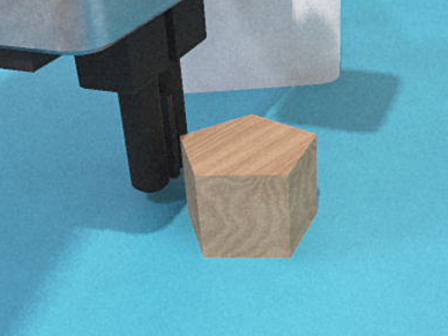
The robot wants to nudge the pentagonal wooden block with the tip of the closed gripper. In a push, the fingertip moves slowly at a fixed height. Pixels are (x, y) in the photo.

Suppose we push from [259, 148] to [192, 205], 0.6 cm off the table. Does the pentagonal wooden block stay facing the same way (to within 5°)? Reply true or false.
false
